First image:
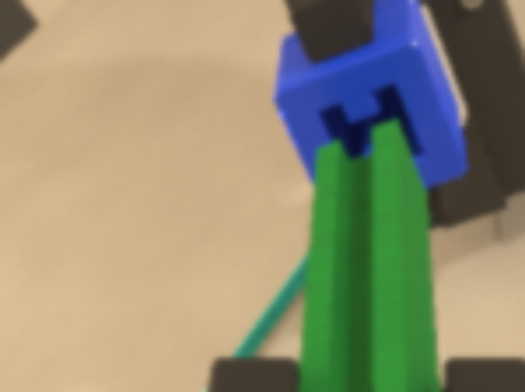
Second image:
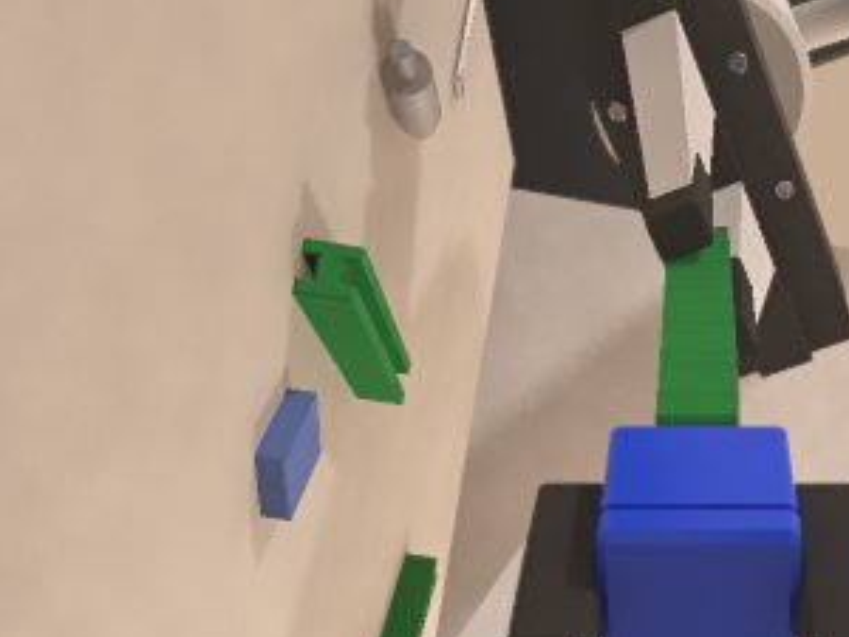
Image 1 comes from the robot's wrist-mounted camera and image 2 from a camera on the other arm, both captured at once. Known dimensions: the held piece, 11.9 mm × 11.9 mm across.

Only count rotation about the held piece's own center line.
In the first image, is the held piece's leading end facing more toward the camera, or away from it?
away

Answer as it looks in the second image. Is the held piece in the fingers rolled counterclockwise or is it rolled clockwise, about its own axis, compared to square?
clockwise

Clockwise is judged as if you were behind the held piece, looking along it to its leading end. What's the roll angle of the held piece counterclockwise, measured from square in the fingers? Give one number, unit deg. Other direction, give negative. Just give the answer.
22
